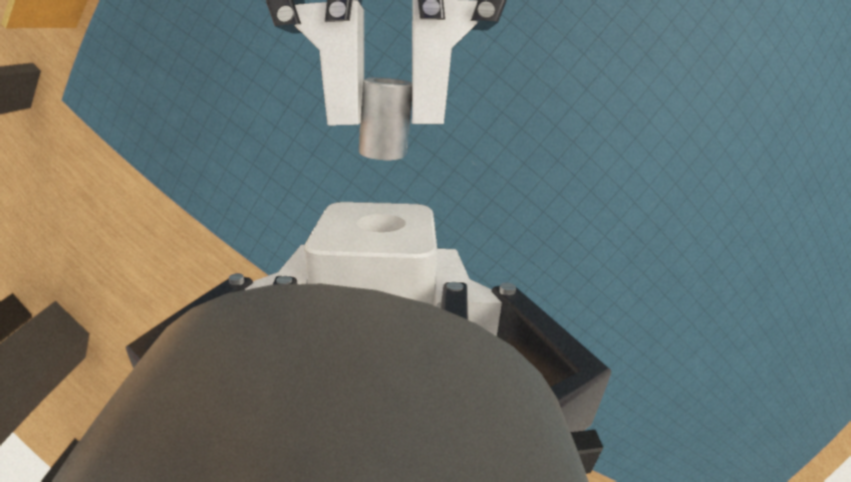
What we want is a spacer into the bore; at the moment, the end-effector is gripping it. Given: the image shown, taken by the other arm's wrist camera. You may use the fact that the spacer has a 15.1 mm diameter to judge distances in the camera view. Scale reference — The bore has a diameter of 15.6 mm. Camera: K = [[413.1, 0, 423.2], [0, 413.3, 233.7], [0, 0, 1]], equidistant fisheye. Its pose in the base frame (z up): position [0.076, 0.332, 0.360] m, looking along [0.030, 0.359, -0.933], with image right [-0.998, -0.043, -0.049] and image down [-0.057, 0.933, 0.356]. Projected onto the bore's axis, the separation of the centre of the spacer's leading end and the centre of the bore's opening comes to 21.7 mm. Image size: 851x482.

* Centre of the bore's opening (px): (381, 222)
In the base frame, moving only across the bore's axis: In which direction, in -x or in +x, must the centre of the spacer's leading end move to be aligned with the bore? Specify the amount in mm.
-x, 0.6 mm
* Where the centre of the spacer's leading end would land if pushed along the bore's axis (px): (381, 216)
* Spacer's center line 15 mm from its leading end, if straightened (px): (383, 104)
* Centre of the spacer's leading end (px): (382, 151)
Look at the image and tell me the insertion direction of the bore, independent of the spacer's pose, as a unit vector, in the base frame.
[0.00, 1.00, -0.03]
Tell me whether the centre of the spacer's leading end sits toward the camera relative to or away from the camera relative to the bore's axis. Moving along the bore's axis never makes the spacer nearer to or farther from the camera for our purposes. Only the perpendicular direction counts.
Away
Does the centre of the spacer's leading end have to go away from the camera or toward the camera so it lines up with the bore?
Toward
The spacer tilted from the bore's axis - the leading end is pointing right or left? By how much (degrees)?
Left, 4°
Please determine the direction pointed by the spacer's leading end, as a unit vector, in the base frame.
[0.08, 0.99, -0.14]
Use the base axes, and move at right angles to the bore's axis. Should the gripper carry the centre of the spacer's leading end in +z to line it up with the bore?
Yes
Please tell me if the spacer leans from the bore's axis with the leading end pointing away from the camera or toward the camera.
Away
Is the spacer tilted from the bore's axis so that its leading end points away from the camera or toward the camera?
Away
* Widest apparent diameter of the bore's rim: 49 px
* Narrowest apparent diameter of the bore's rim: 18 px
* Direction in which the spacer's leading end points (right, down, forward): [-0.11, 0.87, 0.48]
